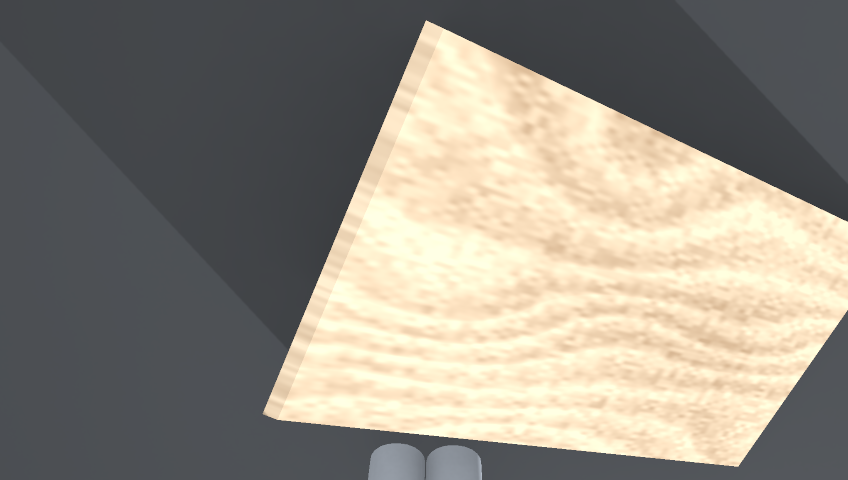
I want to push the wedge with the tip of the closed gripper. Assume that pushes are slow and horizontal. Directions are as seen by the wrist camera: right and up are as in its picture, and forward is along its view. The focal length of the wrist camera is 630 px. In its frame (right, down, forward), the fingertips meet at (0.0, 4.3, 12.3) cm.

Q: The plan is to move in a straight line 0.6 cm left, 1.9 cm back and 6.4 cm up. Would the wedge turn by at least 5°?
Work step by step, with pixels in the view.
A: The push goes from (425, 457) to (388, 113).
In the view, it goes mostly up.
The center of mass is at (545, 263). Projected to the push's height, it's at (537, 246).
The push's line passes left of the center of mass.
Pushing up, left of the center of mass, turns it clockwise.
Answer: Yes
